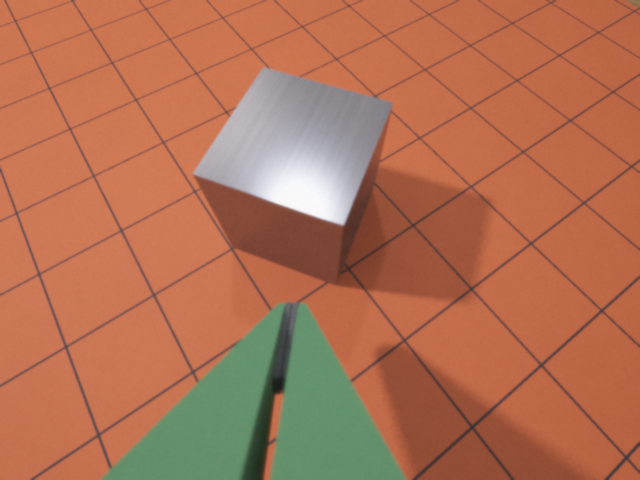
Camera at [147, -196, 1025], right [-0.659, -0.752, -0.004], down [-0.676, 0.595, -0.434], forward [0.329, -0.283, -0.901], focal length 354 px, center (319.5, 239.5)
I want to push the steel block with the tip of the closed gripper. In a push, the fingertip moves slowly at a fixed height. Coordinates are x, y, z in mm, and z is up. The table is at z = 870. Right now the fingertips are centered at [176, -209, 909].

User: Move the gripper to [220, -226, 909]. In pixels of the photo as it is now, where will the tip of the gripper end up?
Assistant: [253, 195]

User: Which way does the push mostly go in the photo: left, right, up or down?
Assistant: up

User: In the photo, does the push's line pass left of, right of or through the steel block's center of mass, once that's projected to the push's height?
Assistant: Left of it

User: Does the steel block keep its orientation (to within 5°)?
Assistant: No.
